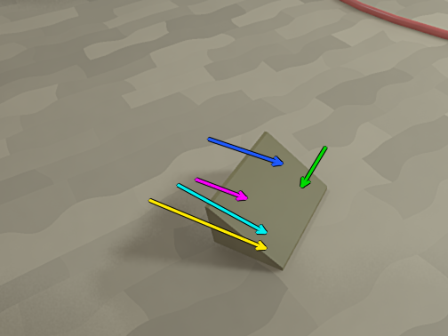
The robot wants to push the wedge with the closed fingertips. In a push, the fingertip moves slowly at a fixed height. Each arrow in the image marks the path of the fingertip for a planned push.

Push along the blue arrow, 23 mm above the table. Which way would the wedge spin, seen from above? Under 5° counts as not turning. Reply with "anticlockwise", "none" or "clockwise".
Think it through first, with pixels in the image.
The push goes from [209, 139] to [281, 163].
In the image, it goes mostly right.
The center of mass is at [264, 199]. Projected to the push's height, it's at [263, 182].
The push's line passes above the center of mass.
Pushing right, above the center of mass, turns it clockwise.
Answer: clockwise
